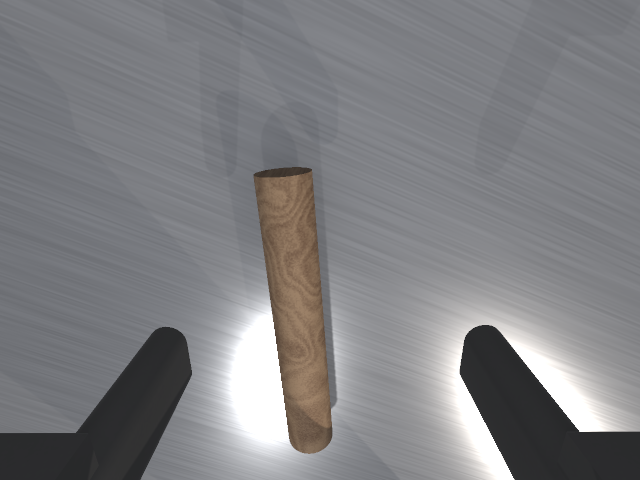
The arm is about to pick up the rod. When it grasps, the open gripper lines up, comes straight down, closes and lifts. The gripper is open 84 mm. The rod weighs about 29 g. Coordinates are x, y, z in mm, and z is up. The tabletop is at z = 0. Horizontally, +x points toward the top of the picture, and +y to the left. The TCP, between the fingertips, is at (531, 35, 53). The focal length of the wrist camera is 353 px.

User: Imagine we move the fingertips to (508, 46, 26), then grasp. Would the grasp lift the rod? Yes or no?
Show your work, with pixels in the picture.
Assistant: Open fingertips: (194, 357) and (401, 356)
Their height above the table: 26 mm
Way in: clear.
Between the pads: nothing. They close 4 mm short of it.
Answer: No

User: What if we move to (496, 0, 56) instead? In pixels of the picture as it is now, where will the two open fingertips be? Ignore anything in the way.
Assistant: (303, 447) and (554, 446)

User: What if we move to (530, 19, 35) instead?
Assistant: (251, 327) and (487, 325)

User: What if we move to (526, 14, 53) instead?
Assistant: (257, 369) and (524, 368)

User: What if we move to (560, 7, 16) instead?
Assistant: (287, 227) and (509, 225)
